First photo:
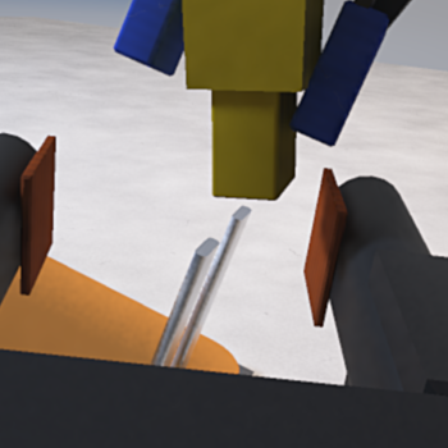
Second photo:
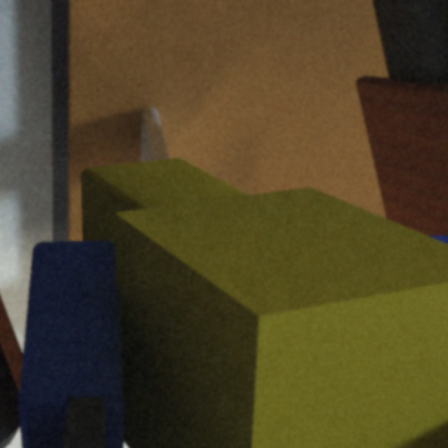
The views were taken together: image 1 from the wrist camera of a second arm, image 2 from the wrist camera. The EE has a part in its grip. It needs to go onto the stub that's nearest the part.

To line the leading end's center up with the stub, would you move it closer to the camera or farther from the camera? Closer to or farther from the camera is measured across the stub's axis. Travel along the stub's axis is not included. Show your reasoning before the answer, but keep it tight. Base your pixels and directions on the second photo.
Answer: The second photo: leading end at [132, 249], stub at [165, 221]
The first photo: leading end at [255, 187], stub at [207, 246]
Let g be the gap along the axis, d the offset away from the second photo's camera, and s the offset to the right in the second photo
s ≈ -3.5 mm
In the second photo it looks 1.9 mm out along the axis: 0.29 g + 0.95 d + 0.05 s = 1.9
In the first photo it looks 11.4 mm out along the axis: 0.92 g + 0.4 d = 11.4
Solving: g = 13.2 mm, d = -1.8 mm
Final answer: Farther
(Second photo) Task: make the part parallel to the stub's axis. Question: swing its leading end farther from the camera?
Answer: Yes
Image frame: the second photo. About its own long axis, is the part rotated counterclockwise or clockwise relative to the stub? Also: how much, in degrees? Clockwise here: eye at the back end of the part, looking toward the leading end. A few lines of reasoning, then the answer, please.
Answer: Across its leading end, its midline runs from [132, 161] to [132, 330]
Matched to the stub, that would run from [135, 161] to [130, 330]
So it's rolled about 2° counterclockwise
Final answer: Counterclockwise, 2°
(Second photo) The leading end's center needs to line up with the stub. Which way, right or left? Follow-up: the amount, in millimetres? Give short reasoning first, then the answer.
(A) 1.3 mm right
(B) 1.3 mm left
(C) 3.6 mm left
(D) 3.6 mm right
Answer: Leading end at [132, 249], stub at [165, 221]
Gap along the axis ≈ 13.3 mm
Pushed straight on, it lands at [129, 208]
Its miss has a component of 34.4 px left
Scale that way ≈ 9.68 px/mm
Offset = 34.4 / 9.68 = 3.6 mm
Final answer: D
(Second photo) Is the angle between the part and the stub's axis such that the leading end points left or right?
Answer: Left
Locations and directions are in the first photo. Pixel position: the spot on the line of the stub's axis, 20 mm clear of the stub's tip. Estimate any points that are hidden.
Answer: [251, 136]
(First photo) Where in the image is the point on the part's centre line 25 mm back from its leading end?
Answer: [257, 21]
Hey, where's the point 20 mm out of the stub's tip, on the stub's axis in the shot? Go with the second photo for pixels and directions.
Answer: [178, 288]
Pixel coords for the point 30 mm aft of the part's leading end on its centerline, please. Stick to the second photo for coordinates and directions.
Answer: [309, 386]
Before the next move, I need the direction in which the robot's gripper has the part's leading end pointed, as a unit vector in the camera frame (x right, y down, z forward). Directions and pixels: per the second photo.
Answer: [-0.39, -0.40, 0.83]
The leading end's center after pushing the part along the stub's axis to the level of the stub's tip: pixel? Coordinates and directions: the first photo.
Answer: [226, 259]
